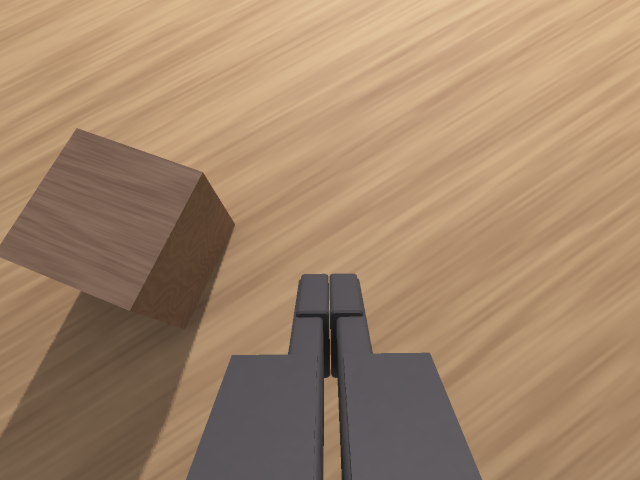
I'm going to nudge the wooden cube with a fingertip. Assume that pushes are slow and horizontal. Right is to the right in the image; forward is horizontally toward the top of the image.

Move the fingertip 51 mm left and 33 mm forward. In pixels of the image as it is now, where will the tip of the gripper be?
[170, 202]

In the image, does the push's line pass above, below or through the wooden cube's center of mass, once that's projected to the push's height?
Above it

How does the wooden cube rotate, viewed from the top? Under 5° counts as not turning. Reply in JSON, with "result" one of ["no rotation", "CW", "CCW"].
{"result": "CCW"}
